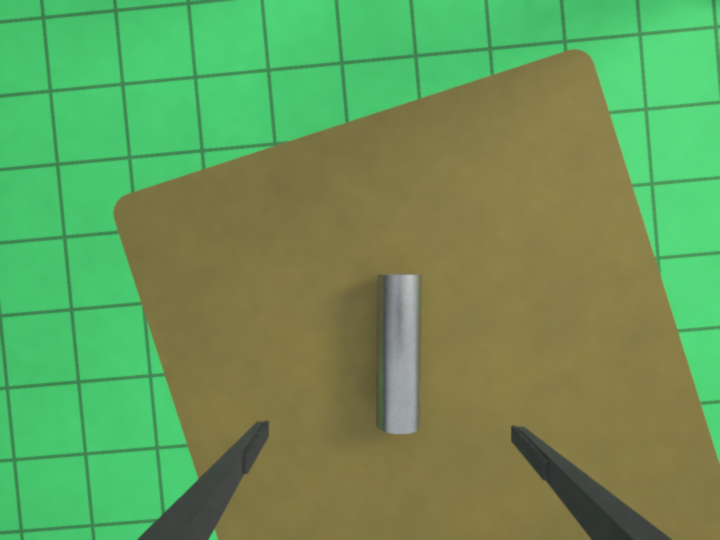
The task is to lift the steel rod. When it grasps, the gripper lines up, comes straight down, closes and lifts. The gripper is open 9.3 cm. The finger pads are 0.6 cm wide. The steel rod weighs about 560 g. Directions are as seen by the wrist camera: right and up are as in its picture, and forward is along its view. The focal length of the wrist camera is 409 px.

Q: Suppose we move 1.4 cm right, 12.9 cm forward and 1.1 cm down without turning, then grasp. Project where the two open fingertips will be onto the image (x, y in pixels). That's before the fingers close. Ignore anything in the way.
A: [329, 373] and [462, 375]

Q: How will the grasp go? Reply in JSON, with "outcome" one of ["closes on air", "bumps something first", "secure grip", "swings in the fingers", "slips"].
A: {"outcome": "secure grip"}
